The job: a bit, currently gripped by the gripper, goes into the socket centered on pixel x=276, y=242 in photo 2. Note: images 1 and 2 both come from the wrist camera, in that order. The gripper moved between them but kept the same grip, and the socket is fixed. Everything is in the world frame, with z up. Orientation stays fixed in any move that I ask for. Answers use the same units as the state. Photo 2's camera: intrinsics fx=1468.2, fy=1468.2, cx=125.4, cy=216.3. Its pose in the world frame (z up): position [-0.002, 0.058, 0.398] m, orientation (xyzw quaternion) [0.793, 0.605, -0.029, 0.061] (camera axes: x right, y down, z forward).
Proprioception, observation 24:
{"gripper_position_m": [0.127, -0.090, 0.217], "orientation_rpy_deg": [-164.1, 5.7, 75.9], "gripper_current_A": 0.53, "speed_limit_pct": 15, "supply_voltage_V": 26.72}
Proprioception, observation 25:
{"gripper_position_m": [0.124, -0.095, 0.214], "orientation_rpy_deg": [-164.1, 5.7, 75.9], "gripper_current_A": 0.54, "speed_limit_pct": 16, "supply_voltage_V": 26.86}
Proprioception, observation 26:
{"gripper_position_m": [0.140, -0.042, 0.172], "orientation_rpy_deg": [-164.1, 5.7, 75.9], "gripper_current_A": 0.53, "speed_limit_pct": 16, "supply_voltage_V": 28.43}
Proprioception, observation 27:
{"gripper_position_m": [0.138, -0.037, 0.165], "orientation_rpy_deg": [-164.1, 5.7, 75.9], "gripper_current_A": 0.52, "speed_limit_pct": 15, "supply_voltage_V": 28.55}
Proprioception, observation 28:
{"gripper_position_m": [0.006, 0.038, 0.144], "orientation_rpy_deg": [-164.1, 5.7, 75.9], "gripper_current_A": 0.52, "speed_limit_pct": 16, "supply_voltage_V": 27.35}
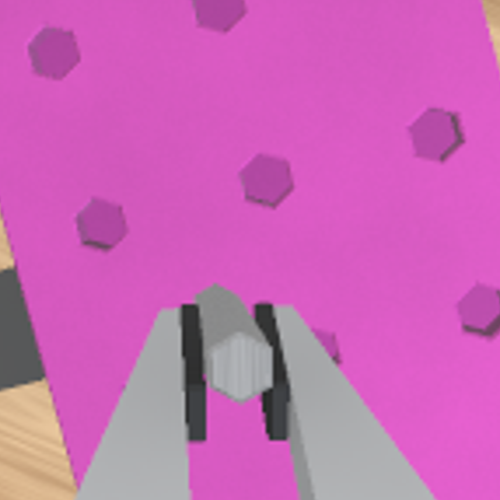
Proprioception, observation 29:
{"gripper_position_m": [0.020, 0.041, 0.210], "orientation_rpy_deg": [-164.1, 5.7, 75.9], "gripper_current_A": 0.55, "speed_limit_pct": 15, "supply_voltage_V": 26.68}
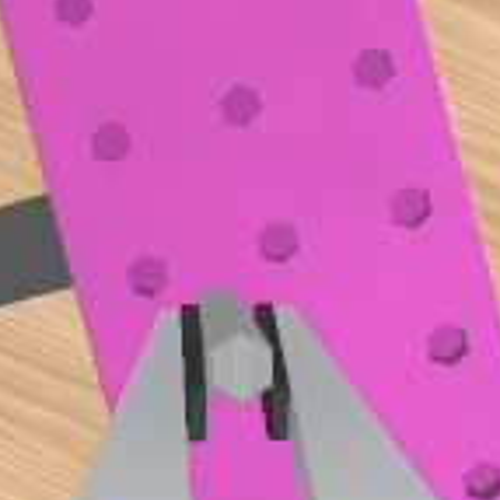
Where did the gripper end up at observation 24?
[0.127, -0.090, 0.217]
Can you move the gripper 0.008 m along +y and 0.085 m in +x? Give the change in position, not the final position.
[0.085, 0.008, 0.000]
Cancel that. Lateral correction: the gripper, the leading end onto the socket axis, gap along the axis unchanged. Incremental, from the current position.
[-0.002, 0.008, 0.000]
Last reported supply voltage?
26.68 V
